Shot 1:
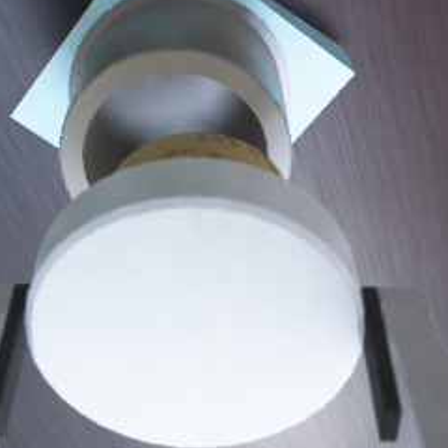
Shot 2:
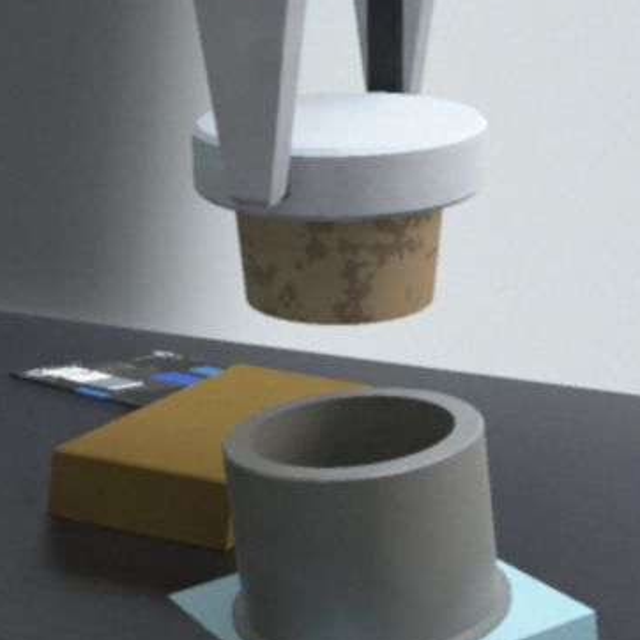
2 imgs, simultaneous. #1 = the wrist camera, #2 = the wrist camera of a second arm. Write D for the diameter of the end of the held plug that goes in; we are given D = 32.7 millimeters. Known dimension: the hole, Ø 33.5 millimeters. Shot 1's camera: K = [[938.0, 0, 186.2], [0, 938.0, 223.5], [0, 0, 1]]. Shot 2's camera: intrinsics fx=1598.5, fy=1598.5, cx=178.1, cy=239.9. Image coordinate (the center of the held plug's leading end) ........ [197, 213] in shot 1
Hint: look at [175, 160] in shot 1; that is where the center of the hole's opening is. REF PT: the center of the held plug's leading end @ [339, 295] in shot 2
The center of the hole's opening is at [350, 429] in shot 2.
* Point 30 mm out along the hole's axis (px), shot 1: [169, 248]
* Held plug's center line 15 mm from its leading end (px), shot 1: [196, 273]
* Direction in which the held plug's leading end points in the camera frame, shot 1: [0.03, -0.60, 0.80]
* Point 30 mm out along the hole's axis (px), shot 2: [330, 249]
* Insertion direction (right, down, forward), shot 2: [0.13, 0.97, 0.21]
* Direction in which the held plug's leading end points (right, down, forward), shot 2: [0.04, 0.96, 0.27]
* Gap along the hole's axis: 21.2 mm
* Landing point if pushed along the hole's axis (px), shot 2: [353, 420]
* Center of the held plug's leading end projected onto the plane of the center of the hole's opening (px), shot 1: [199, 154]

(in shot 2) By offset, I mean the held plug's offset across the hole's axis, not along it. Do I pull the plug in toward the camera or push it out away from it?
Pull it in toward the camera, 4.4 mm.

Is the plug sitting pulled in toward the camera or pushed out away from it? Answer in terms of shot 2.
Pushed out away from the camera, 4.4 mm.

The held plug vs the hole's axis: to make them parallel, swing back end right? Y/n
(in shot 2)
No

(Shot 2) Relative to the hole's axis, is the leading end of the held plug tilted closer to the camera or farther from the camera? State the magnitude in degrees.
3.0 degrees farther

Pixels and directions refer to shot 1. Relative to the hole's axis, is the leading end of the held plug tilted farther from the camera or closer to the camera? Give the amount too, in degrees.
6.3 degrees closer

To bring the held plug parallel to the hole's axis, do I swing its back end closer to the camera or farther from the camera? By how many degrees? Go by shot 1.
6.3 degrees closer
